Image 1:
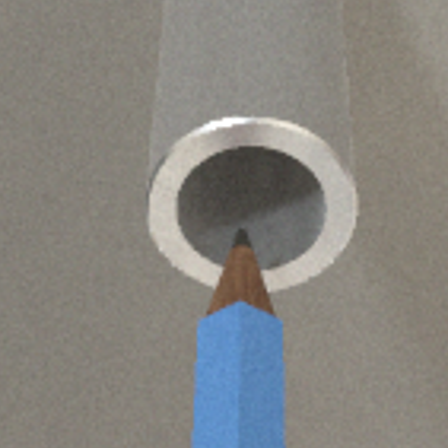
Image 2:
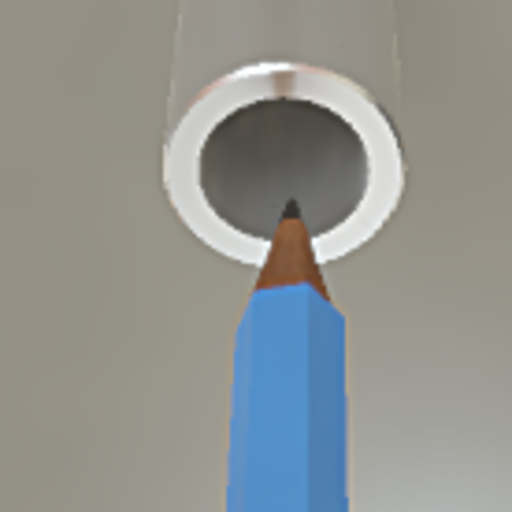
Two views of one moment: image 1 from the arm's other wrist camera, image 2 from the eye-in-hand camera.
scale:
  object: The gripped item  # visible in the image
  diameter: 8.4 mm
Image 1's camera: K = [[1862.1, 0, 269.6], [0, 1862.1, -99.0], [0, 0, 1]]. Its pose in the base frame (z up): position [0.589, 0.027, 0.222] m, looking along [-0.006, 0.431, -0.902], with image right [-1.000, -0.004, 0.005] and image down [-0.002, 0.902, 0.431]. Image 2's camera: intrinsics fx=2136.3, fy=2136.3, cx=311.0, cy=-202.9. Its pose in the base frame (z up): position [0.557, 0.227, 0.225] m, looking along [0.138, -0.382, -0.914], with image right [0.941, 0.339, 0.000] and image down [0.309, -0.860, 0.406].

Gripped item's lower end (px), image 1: (242, 231)
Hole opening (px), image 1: (251, 209)
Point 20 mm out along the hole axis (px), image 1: (250, 344)
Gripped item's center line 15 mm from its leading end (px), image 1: (240, 332)
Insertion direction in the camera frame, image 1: [0.00, -0.43, 0.90]
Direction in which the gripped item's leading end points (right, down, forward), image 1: [-0.01, -0.43, 0.91]
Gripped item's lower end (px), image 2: (292, 202)
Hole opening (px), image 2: (283, 171)
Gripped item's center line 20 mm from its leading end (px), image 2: (289, 360)
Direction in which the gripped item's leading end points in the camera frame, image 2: [0.00, -0.41, 0.91]
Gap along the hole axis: 4 mm
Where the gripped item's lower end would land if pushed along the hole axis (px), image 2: (292, 176)
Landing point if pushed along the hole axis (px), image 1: (242, 208)

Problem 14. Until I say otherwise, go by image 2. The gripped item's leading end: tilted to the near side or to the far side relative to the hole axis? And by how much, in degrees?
0 deg

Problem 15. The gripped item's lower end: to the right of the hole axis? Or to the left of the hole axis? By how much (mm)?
Right, 1 mm

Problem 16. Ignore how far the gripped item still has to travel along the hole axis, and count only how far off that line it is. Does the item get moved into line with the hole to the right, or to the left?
left
